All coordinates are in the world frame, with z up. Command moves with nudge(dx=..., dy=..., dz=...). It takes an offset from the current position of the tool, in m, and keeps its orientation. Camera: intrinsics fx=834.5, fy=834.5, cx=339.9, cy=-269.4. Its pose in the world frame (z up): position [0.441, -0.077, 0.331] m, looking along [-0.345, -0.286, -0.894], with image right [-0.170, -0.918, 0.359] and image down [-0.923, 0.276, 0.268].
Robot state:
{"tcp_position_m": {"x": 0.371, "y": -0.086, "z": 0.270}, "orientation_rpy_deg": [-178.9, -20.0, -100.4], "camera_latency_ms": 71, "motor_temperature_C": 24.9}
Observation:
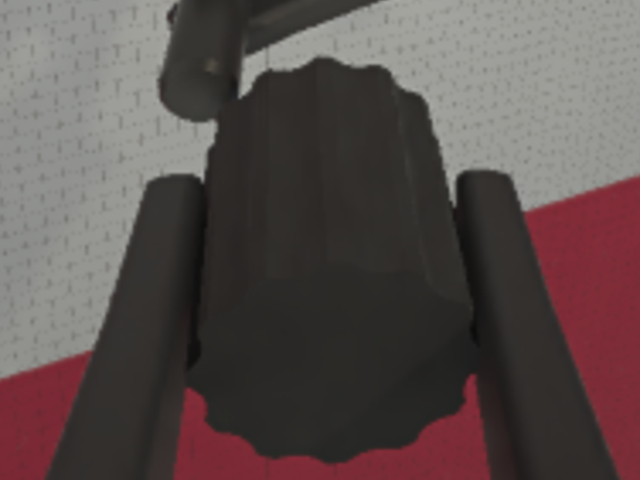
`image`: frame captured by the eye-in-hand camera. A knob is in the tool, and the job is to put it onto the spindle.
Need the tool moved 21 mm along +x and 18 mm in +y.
nudge(dx=0.021, dy=0.018, dz=0.000)
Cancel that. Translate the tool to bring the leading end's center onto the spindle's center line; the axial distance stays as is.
nudge(dx=0.006, dy=0.012, dz=-0.004)
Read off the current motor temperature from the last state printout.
24.9 C
